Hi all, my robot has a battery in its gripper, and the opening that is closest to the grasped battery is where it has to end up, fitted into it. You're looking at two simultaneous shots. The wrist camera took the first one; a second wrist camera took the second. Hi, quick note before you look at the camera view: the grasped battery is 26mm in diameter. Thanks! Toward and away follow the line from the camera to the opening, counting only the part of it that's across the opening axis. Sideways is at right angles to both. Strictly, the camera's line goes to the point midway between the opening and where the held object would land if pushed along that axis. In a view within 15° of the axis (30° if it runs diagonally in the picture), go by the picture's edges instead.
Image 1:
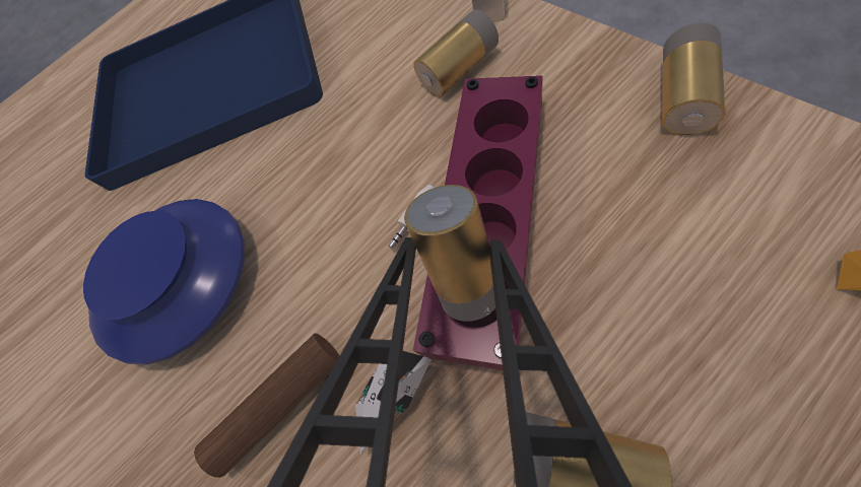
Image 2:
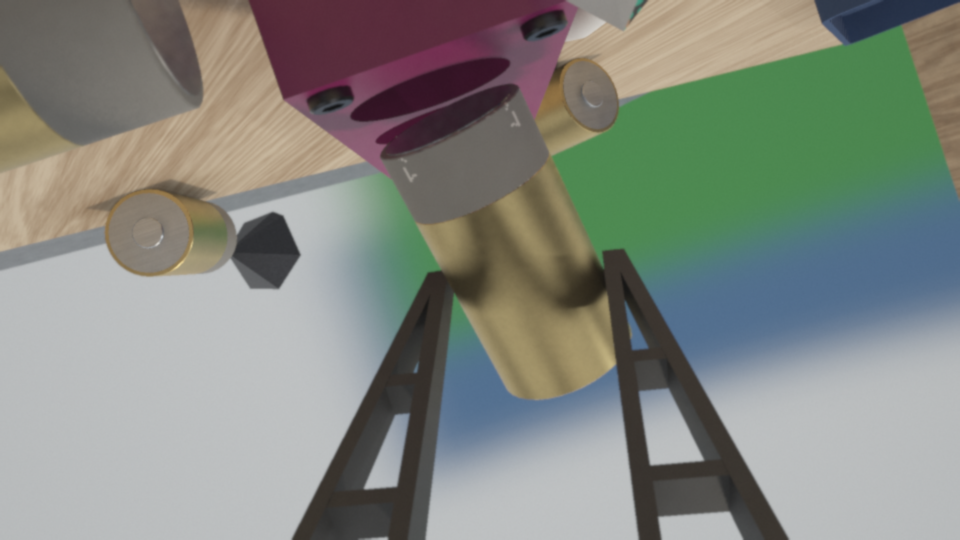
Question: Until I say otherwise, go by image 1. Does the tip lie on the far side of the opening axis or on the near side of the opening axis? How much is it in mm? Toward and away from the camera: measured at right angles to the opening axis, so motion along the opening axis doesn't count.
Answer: 1.3 mm to the near side

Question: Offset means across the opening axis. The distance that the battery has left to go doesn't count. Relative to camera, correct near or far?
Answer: Far

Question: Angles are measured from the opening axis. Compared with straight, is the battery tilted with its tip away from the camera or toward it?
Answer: It's tilted with its tip toward the camera.

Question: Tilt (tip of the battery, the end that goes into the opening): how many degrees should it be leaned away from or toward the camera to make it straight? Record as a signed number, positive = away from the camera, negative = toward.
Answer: 21.2°

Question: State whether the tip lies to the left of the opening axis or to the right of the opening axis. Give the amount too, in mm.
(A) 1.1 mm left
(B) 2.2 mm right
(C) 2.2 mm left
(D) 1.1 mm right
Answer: C

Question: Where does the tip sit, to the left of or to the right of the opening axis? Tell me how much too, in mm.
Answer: 2.2 mm left

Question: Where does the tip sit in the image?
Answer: [471, 295]

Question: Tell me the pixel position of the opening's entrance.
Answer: [476, 295]

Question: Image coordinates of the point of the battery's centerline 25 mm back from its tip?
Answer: [457, 256]

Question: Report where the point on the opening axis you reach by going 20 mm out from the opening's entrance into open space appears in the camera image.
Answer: [469, 280]

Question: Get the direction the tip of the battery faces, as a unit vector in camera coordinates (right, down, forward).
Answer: [0.28, 0.69, 0.66]

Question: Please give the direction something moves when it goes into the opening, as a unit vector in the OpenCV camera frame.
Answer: [0.23, 0.40, 0.89]

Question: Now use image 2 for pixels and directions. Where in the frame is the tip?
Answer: [447, 119]

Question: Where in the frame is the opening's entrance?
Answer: [430, 91]

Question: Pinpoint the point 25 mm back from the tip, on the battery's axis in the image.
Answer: [511, 244]

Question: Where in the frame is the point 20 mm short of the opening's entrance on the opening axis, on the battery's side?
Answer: [469, 203]

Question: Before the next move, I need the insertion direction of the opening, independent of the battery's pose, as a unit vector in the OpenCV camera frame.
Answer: [-0.33, -0.94, -0.02]

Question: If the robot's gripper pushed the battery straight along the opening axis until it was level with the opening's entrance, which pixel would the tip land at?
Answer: [436, 86]

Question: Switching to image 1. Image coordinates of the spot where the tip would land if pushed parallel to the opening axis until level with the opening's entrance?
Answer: [472, 299]

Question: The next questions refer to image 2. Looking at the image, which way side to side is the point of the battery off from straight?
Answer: Left
